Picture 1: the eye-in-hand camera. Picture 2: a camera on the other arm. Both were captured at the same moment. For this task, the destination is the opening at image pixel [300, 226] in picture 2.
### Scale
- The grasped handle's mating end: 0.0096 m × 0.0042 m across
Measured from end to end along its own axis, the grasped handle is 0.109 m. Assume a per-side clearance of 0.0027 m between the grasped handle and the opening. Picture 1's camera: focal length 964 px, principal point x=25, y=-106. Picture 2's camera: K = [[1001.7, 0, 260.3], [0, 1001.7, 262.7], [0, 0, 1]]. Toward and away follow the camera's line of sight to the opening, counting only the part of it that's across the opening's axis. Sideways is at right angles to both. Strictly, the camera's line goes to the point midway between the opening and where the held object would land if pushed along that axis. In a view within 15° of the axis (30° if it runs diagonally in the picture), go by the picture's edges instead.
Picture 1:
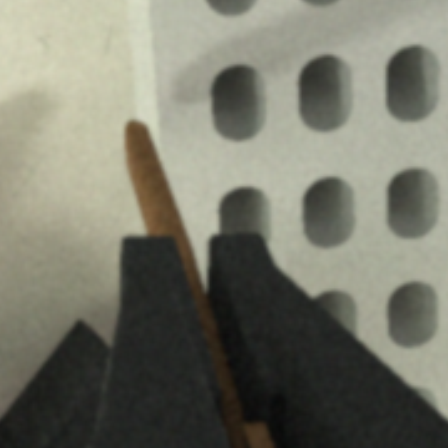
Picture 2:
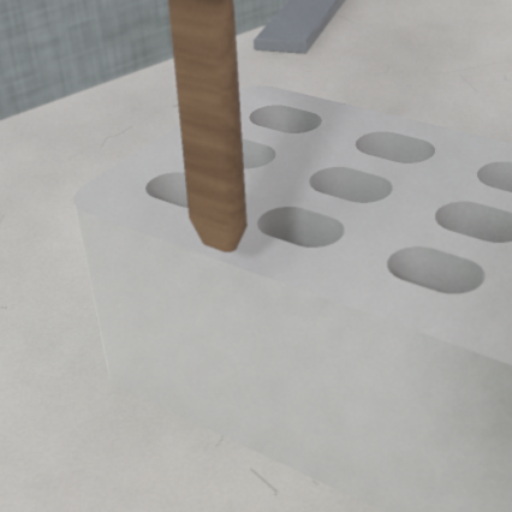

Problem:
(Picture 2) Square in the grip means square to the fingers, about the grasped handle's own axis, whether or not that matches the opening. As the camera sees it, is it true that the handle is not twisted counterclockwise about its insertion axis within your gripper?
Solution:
No

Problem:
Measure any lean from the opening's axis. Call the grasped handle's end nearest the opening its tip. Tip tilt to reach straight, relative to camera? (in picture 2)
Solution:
2° away from the camera.

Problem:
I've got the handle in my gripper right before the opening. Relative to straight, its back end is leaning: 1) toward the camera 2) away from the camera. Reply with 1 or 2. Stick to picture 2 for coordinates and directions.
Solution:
2

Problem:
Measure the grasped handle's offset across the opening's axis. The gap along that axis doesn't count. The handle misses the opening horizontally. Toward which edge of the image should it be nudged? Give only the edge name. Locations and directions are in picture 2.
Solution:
right

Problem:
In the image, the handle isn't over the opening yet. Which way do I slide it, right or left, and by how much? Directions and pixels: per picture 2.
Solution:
Right, 12.6 mm

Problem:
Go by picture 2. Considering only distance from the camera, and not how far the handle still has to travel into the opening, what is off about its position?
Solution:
It is too close to the camera

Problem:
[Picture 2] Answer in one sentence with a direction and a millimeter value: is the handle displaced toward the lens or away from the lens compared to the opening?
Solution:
It is displaced 15.2 mm toward the lens.

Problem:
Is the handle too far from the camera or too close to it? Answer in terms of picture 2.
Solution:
Too close to the camera, by 15.2 mm.
